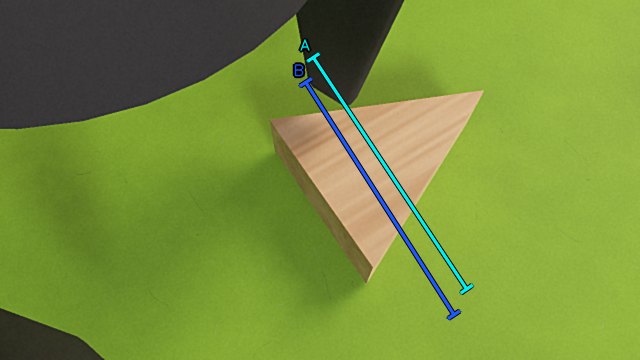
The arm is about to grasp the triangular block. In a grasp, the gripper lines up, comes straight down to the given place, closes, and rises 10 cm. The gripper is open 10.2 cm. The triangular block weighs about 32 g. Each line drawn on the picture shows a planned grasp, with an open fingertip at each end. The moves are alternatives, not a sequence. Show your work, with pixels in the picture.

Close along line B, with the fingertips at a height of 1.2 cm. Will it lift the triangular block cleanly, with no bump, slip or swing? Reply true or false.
Open fingertips: (305, 82) and (453, 314)
Way in: clear.
The fingers overlap it by 1.2 cm from their tips.
Width at the pads: 5.3 cm
Once gripped, the pads press on it about 25° from head-on.
Weight: about 32 g
Center of mass: (373, 168), 0.4 cm horizontally from the middle of where it's gripped
The pads can hold that.
Answer: true

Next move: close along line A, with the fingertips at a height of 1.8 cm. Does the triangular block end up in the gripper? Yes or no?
Open fingertips: (313, 57) and (466, 289)
Way in: clear.
The fingers overlap it by 0.5 cm from their tips.
Width at the pads: 4.7 cm
Once gripped, the pads press on it about 25° from head-on.
Weight: about 32 g
Center of mass: (373, 168), 0.2 cm horizontally from the middle of where it's gripped
The pads can hold that.
Answer: Yes
